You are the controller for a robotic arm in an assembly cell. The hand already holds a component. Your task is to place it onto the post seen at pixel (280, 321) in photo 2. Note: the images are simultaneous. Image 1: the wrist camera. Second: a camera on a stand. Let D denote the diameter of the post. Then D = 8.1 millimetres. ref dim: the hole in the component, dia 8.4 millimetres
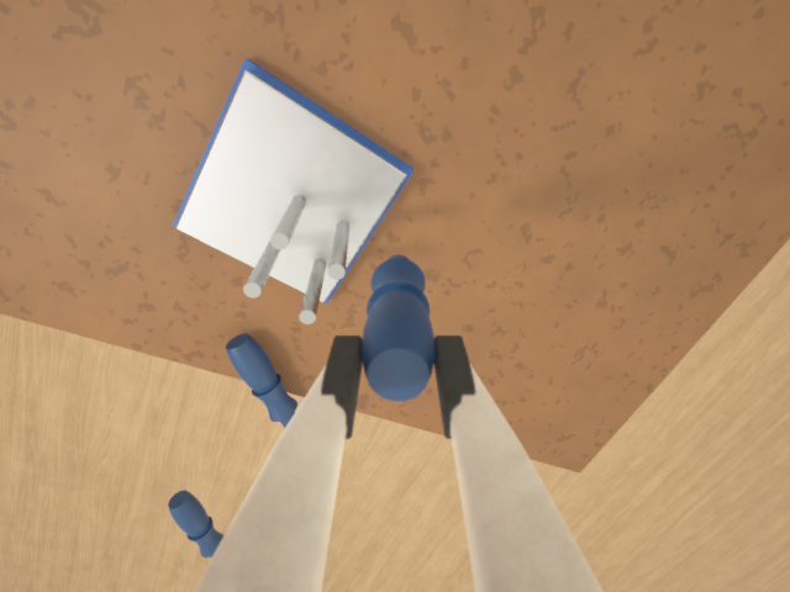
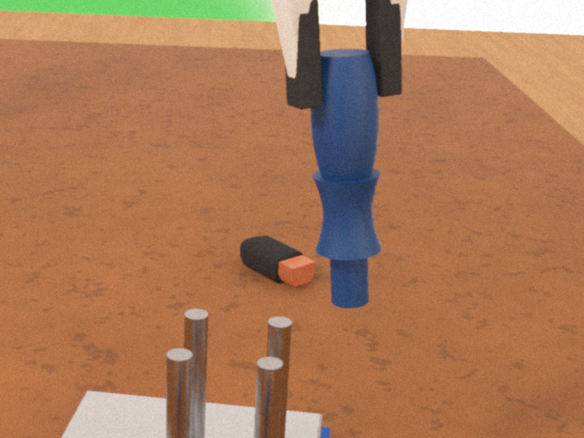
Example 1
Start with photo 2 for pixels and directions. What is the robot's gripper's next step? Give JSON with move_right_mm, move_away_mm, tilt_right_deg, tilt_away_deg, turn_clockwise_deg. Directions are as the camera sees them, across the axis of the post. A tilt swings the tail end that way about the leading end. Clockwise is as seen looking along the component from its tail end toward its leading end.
{"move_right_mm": -23.9, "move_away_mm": -16.4, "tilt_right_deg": 6, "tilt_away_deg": -3, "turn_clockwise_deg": 0}

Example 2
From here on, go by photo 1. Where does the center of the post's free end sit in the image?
(336, 272)

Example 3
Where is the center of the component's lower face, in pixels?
(398, 268)

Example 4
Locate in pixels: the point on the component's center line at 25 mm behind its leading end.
(398, 288)

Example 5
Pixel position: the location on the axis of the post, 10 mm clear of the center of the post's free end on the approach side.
(334, 281)

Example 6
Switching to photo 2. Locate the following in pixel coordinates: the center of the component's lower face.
(350, 301)

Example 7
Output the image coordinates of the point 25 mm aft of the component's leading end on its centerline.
(348, 234)

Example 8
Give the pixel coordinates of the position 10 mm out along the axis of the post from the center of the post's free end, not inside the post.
(281, 295)

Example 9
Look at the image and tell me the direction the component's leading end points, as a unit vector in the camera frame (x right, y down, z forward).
[0.05, 0.95, 0.31]

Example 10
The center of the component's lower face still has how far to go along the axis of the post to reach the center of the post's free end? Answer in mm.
2 mm

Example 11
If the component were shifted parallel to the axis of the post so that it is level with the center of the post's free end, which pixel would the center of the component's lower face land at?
(349, 305)

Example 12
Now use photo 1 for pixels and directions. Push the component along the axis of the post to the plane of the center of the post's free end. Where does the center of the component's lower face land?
(398, 266)
